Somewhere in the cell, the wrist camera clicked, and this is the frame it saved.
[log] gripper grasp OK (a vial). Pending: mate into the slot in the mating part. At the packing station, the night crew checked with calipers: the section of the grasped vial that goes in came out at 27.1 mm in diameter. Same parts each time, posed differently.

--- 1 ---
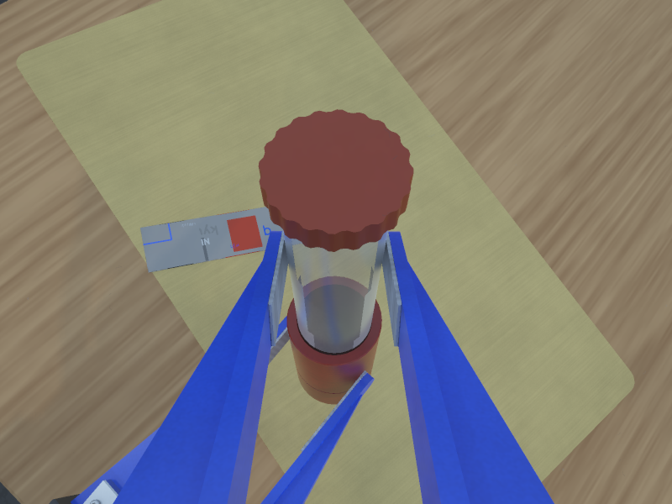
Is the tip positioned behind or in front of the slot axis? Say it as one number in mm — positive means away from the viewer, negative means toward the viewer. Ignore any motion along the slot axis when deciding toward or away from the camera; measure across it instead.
0
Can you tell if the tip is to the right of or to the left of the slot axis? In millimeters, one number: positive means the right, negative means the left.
0
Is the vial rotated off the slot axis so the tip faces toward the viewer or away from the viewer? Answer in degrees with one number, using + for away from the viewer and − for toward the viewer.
0
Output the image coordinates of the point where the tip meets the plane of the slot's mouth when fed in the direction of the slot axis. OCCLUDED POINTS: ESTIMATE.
(334, 318)

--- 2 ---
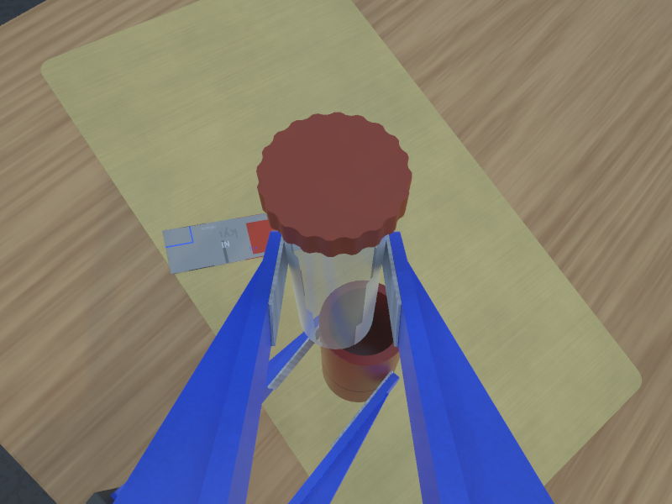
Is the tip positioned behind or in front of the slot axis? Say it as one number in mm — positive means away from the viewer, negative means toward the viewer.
-2
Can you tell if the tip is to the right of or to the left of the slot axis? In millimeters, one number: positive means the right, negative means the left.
-11
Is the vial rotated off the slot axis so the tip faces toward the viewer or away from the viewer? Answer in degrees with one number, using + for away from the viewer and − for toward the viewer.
1
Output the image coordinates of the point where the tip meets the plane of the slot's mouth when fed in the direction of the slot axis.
(336, 323)

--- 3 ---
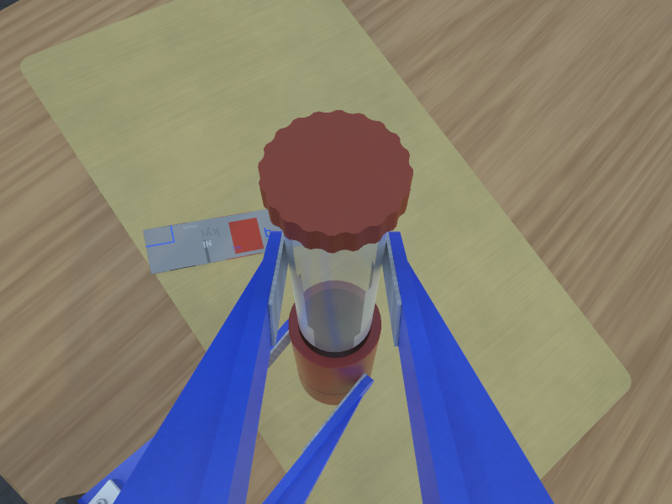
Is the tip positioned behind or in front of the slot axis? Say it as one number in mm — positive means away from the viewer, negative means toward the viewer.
0
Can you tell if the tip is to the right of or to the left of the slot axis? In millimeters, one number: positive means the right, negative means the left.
0
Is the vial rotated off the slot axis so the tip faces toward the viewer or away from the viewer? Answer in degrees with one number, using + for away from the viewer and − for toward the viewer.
0
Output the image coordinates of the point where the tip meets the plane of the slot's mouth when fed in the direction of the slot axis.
(334, 322)

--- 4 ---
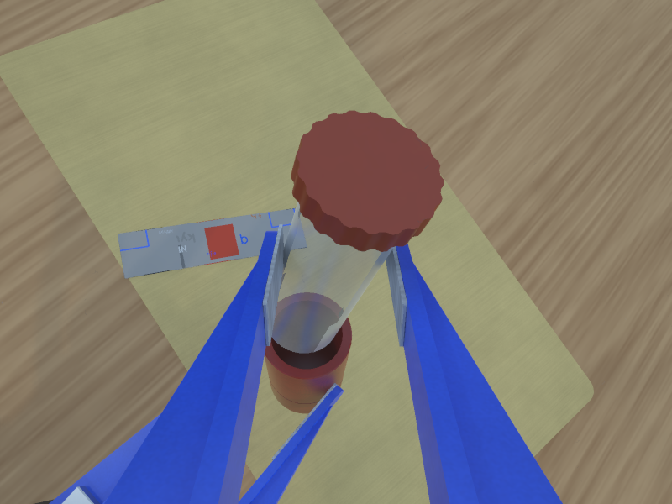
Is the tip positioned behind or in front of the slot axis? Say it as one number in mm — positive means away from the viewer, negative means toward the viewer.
1
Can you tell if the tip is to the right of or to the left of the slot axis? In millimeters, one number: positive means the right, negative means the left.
-2
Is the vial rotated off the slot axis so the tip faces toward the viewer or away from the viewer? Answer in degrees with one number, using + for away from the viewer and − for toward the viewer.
-1
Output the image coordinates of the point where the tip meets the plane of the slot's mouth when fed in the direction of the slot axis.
(302, 330)

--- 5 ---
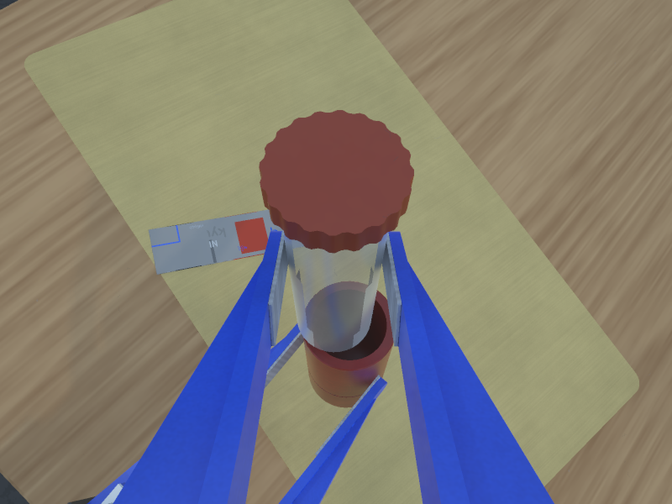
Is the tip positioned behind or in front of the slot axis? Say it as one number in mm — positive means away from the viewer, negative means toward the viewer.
1
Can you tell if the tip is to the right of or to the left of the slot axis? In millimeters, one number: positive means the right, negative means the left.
-6
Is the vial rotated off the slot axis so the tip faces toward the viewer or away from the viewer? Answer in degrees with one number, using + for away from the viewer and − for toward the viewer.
0
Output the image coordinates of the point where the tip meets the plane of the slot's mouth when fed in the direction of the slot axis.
(334, 319)

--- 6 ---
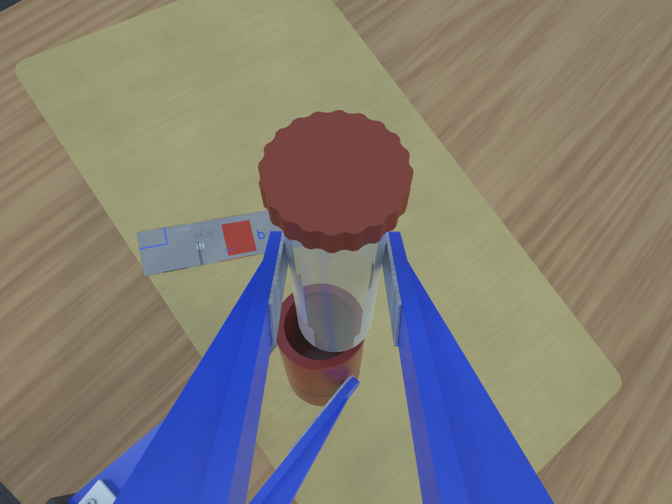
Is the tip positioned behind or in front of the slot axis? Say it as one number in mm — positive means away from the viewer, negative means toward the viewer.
0
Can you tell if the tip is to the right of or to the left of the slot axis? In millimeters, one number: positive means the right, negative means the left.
6
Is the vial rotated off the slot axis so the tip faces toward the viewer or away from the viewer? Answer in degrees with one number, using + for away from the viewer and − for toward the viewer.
0
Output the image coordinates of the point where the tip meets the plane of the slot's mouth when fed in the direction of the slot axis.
(334, 325)

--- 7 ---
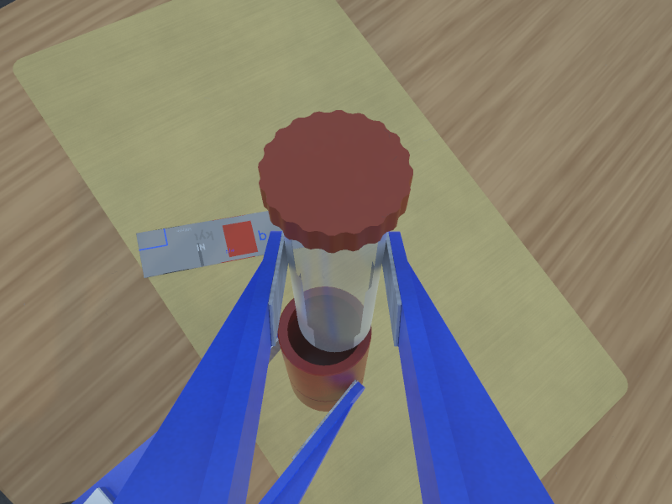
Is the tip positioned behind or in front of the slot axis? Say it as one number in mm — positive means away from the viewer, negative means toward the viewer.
3
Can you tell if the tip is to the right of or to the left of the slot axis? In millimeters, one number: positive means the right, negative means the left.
4
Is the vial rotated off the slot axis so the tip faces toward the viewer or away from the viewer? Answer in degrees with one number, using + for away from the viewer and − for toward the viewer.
0
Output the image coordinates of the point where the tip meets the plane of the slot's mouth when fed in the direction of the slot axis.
(334, 321)

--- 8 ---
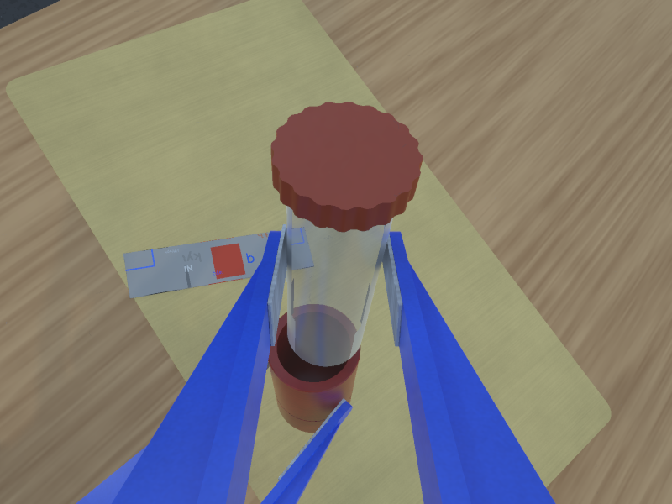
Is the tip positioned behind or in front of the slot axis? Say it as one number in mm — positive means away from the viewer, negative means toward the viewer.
2
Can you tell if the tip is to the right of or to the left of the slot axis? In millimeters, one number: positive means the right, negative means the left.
4
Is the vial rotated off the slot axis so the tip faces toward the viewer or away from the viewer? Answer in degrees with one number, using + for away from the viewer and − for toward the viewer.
-4
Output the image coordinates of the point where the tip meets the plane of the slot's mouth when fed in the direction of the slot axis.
(324, 341)
